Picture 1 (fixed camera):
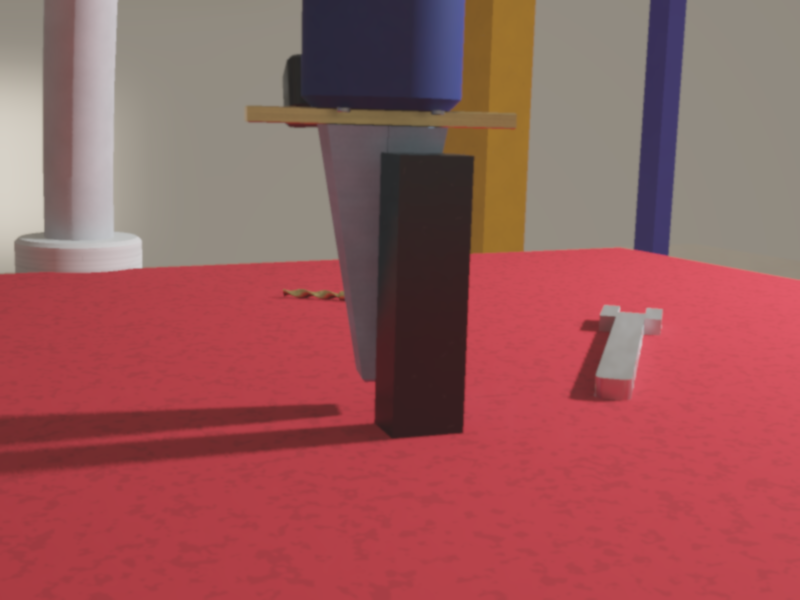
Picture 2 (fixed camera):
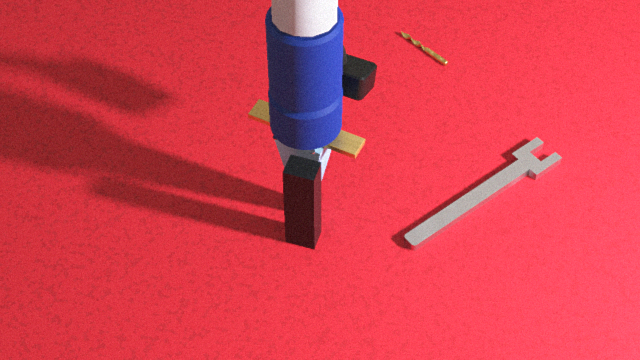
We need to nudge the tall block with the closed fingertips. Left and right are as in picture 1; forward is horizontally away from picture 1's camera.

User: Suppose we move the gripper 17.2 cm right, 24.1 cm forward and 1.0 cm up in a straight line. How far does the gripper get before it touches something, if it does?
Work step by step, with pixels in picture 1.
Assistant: Path of the gripper's tip: (374, 377) to (661, 275)
Height above the table: 1.2 cm to 2.2 cm
Nothing is in the way.
Answer: All the way
